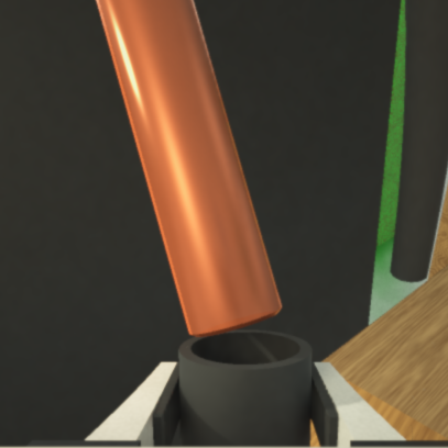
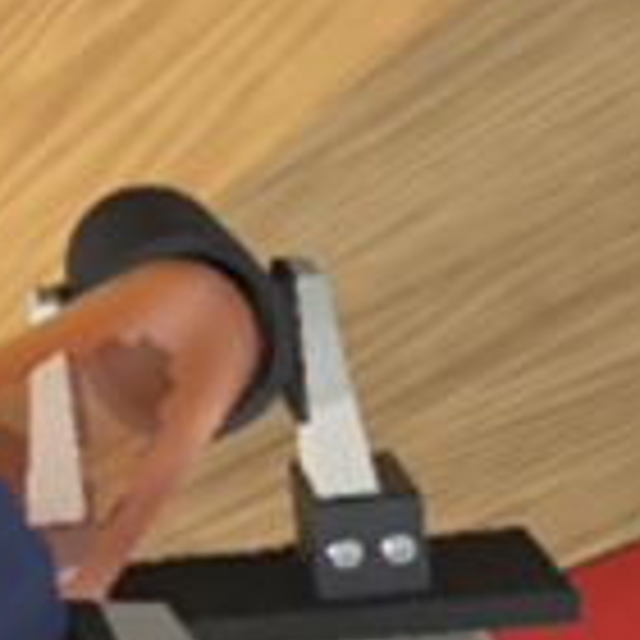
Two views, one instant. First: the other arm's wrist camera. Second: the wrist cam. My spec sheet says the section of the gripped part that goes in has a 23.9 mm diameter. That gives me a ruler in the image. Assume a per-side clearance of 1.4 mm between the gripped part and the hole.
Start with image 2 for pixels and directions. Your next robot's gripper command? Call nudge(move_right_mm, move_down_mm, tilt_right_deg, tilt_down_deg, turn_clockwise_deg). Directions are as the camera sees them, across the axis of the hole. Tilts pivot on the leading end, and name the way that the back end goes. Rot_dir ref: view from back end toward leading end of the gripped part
nudge(2.3, 1.5, 17, 3, 0)
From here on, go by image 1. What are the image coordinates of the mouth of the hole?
(245,345)
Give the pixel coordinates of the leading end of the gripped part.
(237,323)
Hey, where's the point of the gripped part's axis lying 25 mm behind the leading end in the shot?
(210,228)
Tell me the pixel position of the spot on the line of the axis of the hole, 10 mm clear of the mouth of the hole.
(245,305)
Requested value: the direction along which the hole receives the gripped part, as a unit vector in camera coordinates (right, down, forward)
[0.00, 1.00, 0.07]
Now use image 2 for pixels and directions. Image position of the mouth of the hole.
(185,340)
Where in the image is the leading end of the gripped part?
(174,338)
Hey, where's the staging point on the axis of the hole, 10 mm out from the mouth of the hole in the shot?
(194,357)
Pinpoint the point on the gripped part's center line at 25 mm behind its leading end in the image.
(139,370)
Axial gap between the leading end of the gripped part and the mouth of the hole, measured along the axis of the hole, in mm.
5.2 mm
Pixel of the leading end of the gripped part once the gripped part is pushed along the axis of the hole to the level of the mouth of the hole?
(170,330)
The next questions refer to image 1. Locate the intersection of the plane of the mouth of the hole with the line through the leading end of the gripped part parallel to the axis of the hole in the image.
(237,343)
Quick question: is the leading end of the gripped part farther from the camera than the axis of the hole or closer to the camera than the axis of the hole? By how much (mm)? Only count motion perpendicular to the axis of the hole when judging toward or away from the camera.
1.9 mm farther
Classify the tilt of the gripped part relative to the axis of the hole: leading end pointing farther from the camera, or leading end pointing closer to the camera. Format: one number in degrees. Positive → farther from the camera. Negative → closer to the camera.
-6.0
